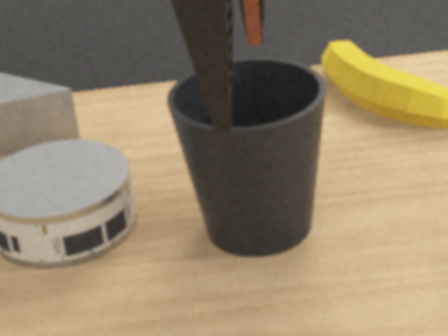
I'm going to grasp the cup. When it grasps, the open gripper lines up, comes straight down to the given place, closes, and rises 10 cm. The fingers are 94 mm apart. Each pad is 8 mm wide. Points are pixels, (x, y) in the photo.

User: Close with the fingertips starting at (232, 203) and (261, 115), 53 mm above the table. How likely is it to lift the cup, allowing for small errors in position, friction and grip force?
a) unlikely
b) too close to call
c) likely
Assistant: a
